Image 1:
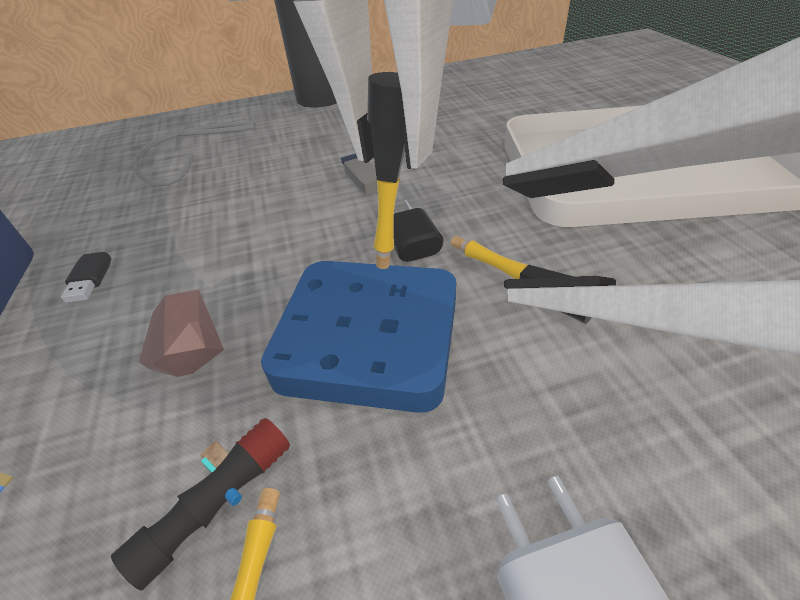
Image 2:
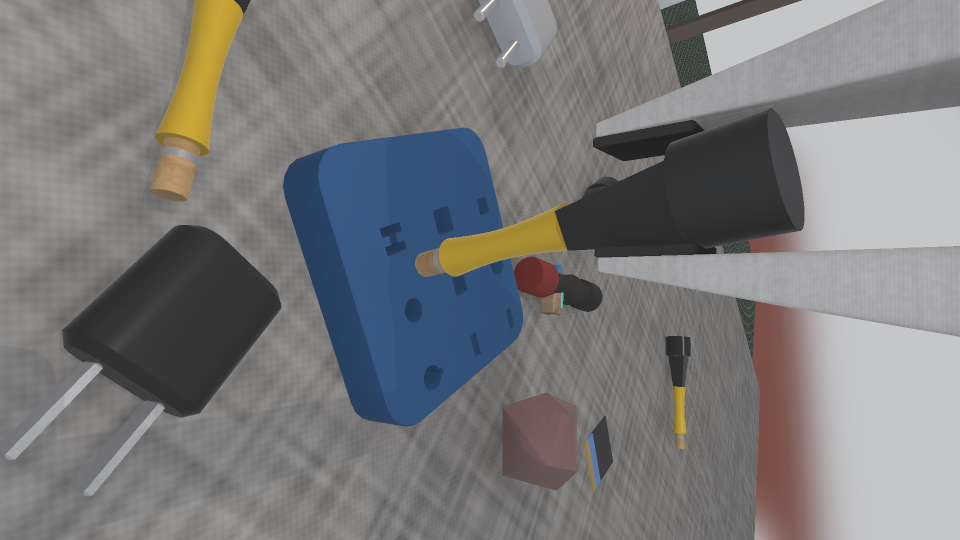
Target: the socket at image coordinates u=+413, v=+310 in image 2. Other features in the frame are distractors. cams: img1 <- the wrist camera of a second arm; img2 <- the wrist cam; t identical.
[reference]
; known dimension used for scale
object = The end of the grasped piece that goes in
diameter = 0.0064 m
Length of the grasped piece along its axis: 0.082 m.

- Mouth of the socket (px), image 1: (355, 287)
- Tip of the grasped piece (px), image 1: (382, 265)
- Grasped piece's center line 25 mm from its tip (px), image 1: (385, 219)
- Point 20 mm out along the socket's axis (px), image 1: (350, 255)
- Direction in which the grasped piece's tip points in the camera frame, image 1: [-0.07, 0.75, 0.65]
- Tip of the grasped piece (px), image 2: (424, 264)
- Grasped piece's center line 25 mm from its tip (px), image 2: (496, 245)
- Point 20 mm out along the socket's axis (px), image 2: (469, 308)
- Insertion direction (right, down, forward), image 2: [-0.80, 0.07, 0.59]
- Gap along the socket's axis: 12.2 mm
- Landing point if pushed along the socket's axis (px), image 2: (391, 268)
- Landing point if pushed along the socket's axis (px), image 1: (384, 284)
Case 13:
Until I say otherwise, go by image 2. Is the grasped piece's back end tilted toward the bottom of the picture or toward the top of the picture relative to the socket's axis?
Up
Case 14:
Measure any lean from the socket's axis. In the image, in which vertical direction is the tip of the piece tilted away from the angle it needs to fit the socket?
Down
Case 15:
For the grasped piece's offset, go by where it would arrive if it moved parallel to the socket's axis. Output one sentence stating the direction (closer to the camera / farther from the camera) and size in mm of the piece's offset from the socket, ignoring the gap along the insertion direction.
The piece is 7.7 mm closer to the camera.
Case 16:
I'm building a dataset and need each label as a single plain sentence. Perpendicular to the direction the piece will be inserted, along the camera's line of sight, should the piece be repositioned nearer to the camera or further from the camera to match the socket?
It should be repositioned further from the camera.
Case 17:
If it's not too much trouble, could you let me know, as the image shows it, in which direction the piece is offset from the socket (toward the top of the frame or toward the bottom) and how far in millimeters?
Toward the top of the frame, 12.0 mm
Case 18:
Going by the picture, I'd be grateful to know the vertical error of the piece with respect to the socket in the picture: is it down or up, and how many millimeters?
Up, 12.0 mm
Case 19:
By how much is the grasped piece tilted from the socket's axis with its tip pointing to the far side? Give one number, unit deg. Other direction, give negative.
+6.8
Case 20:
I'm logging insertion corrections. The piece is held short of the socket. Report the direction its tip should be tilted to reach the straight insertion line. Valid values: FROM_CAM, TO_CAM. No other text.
TO_CAM
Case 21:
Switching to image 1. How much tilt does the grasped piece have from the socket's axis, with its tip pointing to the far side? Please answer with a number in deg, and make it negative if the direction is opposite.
-2.5
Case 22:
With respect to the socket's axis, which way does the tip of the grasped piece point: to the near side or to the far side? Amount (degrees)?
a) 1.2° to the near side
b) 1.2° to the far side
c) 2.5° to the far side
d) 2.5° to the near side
d
